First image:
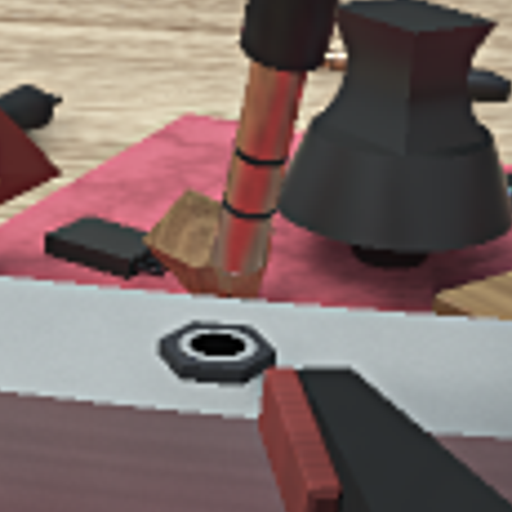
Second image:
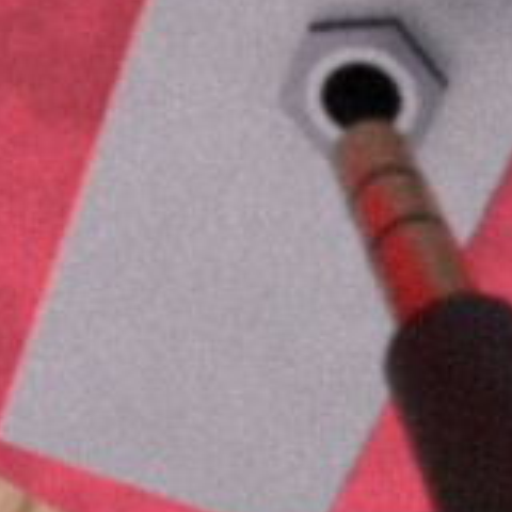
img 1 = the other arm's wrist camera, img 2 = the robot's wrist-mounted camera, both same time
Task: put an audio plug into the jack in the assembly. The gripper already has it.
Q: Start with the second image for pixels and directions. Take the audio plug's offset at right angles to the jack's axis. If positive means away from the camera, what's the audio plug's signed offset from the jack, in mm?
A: -1.4 mm
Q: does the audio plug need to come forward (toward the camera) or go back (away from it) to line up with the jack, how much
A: back, 1.4 mm
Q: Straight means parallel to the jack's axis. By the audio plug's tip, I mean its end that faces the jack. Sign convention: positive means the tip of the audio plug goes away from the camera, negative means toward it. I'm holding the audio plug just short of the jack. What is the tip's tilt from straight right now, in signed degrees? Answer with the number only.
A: 6.3
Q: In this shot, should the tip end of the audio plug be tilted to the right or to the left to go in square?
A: It should be tilted to the right.
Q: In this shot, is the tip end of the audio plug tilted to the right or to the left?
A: It's tilted to the left.
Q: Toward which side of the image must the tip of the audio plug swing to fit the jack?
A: Right
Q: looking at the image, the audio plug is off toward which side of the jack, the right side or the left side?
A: the right side
